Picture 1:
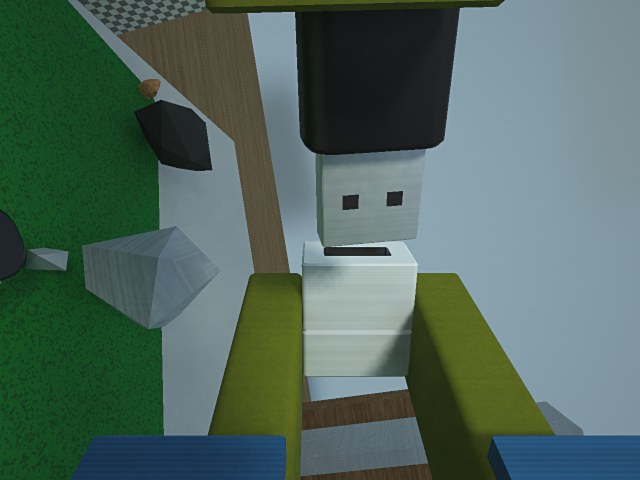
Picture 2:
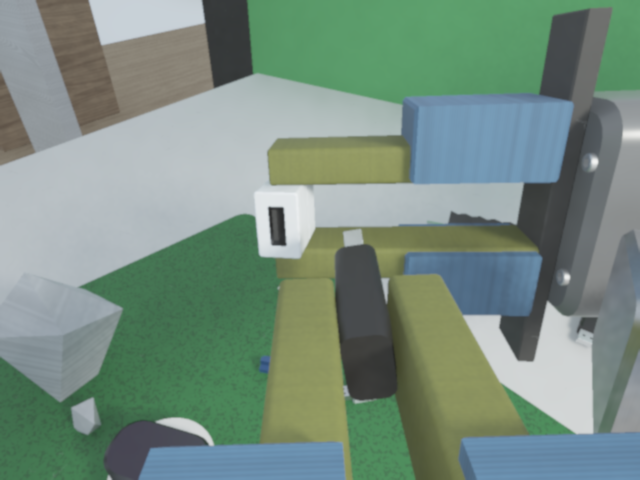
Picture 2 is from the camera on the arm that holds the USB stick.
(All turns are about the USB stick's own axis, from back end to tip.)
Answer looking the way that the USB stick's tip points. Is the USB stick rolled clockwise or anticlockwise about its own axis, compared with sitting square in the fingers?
anticlockwise
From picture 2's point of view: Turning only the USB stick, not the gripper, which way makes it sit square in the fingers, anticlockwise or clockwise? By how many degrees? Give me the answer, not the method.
8° clockwise
